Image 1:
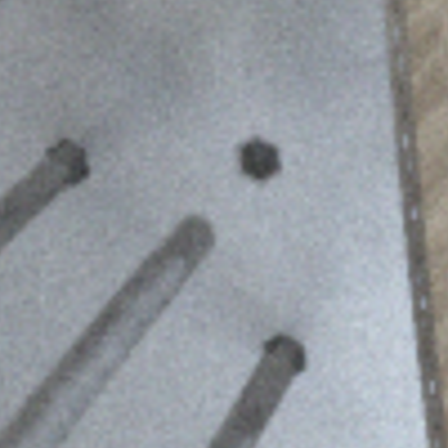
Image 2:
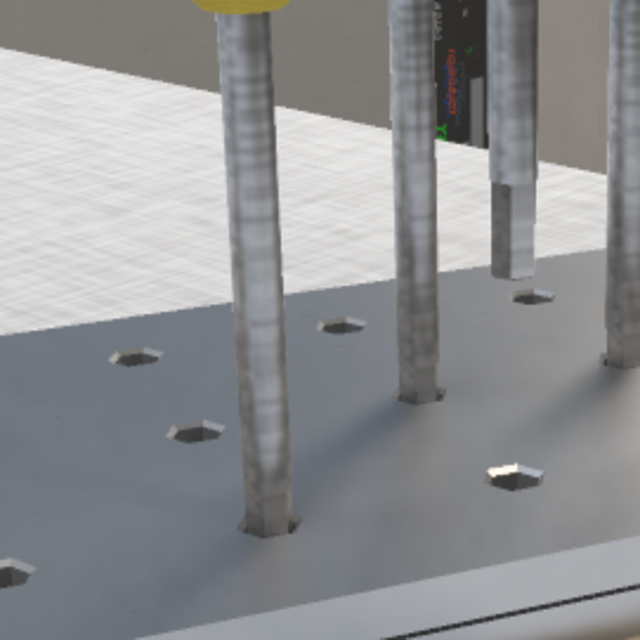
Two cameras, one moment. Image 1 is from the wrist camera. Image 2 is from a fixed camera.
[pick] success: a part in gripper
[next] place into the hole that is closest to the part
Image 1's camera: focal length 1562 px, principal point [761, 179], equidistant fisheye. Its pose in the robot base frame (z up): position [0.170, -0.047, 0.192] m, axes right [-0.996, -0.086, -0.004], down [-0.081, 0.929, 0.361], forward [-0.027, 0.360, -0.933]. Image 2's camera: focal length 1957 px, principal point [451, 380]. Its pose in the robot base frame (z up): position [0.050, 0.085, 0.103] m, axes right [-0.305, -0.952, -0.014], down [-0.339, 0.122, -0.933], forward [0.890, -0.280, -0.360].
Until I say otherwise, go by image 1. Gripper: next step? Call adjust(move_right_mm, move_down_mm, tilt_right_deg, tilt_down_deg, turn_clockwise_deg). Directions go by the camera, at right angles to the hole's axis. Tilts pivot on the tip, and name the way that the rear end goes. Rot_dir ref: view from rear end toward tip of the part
adjust(0.1, 0.0, 0, 0, 0)
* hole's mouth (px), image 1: [257, 161]
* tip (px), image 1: [197, 232]
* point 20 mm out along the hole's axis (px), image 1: [204, 224]
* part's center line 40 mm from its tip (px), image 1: [53, 410]
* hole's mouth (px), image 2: [514, 477]
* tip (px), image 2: [513, 274]
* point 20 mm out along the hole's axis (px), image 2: [513, 296]
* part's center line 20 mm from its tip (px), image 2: [512, 78]
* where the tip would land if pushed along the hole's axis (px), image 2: [513, 477]
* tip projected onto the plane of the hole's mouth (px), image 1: [256, 161]
